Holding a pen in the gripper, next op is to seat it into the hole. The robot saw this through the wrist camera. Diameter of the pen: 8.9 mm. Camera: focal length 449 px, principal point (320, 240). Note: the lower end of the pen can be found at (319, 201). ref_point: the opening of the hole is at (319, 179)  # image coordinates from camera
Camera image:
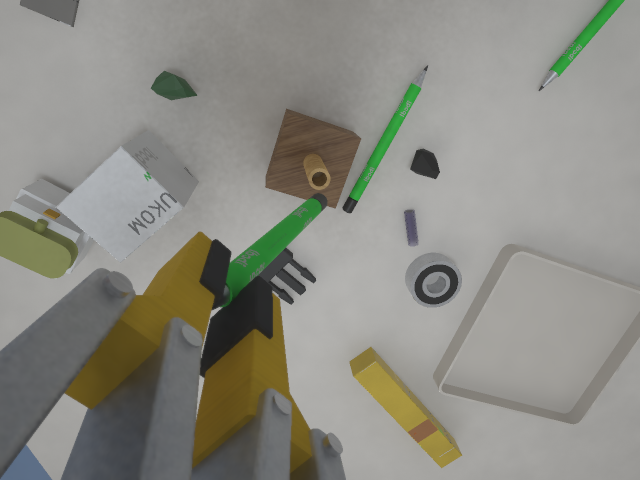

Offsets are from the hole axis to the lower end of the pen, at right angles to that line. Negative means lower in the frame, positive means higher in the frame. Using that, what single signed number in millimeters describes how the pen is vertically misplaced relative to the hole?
+2.1 mm
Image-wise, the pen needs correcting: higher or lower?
Lower
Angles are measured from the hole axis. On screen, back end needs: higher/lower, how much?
Lower, 2.8°
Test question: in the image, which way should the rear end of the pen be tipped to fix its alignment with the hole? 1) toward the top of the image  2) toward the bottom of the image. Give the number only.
2
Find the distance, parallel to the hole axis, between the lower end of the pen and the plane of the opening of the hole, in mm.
53.4 mm
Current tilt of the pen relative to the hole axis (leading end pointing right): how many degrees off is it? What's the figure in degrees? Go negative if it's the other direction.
21.0
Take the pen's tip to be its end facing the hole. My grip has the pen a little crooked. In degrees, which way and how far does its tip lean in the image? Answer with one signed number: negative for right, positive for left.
-21.0°
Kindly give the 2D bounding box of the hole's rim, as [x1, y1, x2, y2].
[311, 171, 326, 186]
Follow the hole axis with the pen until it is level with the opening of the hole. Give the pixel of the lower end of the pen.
(310, 175)
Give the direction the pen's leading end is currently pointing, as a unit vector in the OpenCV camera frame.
[0.26, -0.31, 0.91]
